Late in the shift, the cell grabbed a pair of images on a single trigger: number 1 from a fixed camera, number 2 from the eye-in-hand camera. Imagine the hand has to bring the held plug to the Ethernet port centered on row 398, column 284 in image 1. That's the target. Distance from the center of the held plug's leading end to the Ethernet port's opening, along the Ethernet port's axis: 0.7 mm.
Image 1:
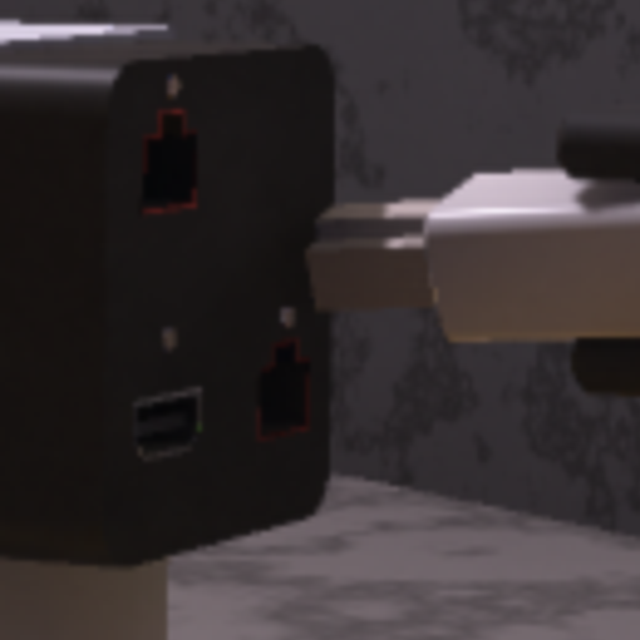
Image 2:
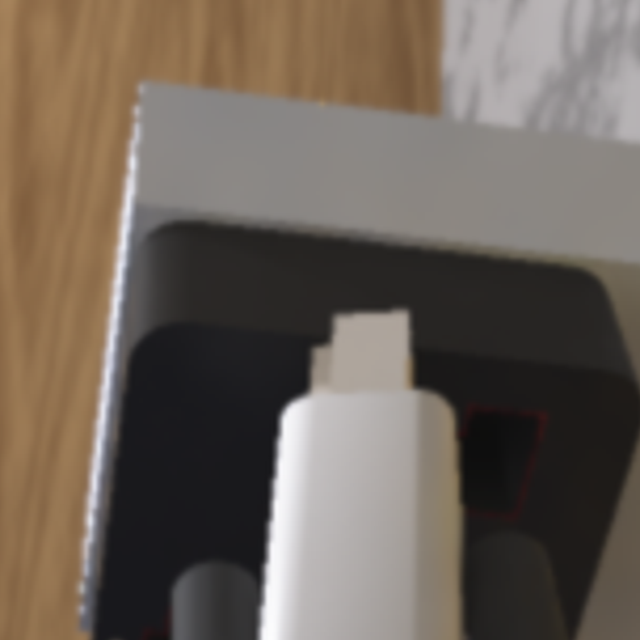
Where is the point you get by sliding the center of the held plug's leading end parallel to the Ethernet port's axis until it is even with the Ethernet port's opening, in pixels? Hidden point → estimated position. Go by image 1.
(326,262)

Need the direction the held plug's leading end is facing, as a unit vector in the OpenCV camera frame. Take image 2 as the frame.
[0.08, -0.59, 0.81]

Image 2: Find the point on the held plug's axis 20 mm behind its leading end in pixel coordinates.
(371,504)

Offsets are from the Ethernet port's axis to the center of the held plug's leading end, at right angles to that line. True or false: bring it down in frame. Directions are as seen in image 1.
True

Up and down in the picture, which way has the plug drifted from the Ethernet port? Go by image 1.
Up

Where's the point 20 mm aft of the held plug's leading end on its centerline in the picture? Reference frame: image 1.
(505,256)

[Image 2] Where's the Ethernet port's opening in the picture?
(493,463)

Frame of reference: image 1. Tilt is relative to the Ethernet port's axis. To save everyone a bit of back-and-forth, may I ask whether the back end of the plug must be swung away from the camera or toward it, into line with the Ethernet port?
Away

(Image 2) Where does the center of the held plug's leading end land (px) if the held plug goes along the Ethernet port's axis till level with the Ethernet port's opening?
(375,360)

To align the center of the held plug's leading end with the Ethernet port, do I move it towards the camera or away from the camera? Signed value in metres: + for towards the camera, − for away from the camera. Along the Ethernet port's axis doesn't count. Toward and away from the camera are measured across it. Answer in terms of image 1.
0.0086

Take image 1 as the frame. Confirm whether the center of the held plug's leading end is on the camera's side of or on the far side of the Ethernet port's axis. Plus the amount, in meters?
0.0086 m to the far side

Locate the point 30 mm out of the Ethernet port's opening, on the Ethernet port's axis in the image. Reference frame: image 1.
(555,415)

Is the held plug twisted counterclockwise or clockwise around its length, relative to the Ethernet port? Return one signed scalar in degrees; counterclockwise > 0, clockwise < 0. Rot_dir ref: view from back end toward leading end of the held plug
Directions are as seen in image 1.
15

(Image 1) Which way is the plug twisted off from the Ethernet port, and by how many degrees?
Counterclockwise, 15°

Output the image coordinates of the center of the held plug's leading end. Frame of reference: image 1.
(332,262)

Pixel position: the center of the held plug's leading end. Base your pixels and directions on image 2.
(376,364)

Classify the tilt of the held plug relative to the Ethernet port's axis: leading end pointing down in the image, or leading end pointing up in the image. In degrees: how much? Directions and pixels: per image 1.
4 deg down

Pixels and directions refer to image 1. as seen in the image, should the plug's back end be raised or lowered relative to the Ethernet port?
it should be lowered.

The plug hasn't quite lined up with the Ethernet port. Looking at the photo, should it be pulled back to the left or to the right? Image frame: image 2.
It should be pulled back to the right.

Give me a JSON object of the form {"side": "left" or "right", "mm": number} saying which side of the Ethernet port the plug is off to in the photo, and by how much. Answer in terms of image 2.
{"side": "left", "mm": 9.2}
